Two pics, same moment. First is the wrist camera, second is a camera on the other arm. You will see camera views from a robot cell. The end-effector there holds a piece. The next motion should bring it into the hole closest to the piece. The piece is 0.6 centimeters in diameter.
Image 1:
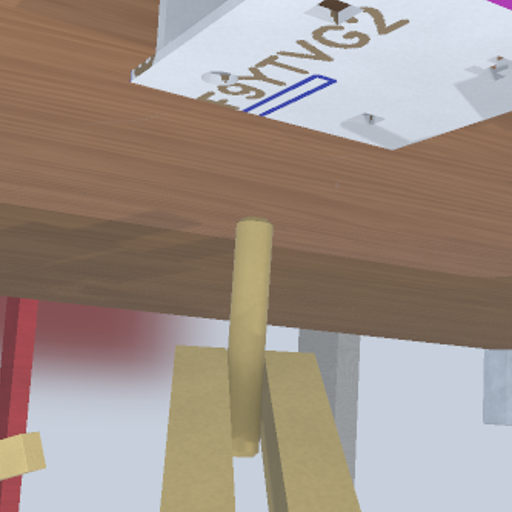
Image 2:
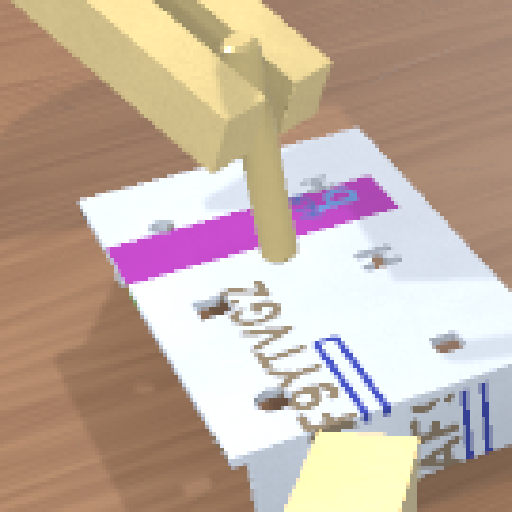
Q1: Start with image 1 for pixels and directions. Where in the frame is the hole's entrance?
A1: (219, 78)
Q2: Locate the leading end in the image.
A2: (255, 220)
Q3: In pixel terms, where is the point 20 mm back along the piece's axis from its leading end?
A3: (247, 342)
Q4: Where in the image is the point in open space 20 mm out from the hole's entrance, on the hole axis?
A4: (212, 195)
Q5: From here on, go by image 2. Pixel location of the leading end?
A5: (280, 256)
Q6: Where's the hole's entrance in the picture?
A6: (273, 399)
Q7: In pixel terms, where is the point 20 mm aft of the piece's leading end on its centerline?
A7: (259, 146)
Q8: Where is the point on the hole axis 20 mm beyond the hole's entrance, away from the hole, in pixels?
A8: (255, 299)
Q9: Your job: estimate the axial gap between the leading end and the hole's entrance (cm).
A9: 2.38 cm
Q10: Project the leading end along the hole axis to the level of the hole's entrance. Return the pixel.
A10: (299, 375)
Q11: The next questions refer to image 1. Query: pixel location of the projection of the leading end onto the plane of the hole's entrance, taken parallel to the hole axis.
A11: (263, 80)
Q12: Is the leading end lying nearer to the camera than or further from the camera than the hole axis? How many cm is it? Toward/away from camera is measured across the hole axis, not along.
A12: Nearer, 0.05 cm
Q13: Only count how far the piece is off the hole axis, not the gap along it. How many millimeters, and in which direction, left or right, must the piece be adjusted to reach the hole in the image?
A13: 7.3 mm, left
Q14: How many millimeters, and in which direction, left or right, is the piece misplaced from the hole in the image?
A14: 7.3 mm, right
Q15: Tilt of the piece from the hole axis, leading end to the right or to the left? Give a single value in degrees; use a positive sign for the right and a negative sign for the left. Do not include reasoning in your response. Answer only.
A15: +1
